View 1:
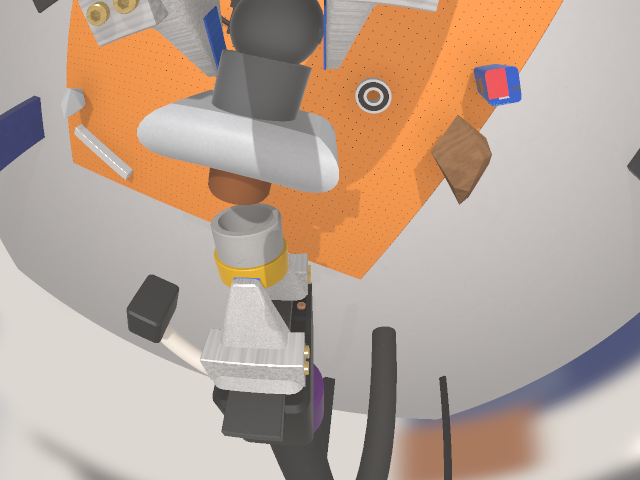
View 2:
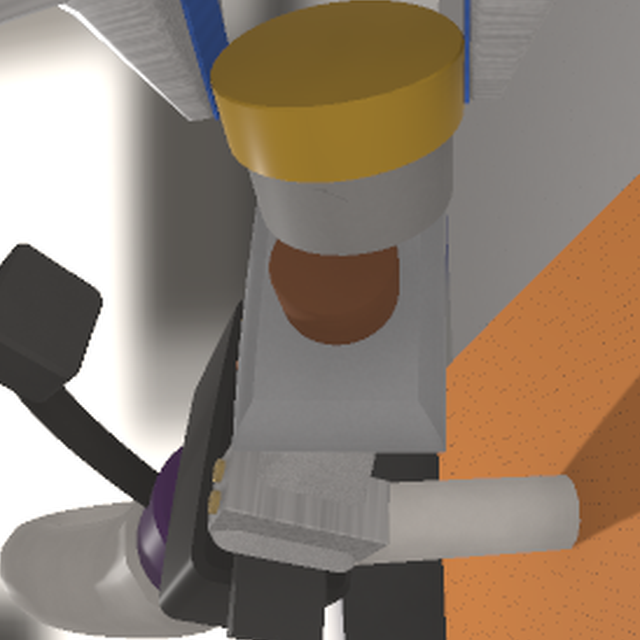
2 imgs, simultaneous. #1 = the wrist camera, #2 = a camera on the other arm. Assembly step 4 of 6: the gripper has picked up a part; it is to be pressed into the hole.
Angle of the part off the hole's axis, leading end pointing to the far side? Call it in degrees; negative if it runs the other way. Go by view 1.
10
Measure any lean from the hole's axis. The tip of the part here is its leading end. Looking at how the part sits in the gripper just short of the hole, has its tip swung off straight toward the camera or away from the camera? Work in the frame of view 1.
Its tip has swung 10° away from the camera.
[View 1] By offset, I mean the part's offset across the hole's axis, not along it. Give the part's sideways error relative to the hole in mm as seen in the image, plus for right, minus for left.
-1 mm
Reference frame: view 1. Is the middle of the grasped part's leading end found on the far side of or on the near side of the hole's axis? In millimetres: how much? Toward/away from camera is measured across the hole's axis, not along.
6 mm to the near side
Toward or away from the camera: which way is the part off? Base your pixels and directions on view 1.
Toward the camera
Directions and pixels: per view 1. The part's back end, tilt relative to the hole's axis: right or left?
Right
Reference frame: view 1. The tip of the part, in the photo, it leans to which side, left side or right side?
left
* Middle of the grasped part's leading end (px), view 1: (238, 188)
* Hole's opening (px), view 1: (245, 217)
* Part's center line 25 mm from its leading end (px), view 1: (252, 118)
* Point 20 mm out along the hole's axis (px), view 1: (238, 167)
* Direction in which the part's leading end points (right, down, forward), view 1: [-0.30, 0.78, 0.55]
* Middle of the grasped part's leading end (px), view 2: (332, 257)
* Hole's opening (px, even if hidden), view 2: (356, 191)
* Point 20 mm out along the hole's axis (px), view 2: (371, 283)
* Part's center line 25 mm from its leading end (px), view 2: (345, 316)
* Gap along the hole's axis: 14 mm
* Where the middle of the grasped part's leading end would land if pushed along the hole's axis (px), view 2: (318, 190)
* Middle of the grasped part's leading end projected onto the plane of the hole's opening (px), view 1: (243, 224)
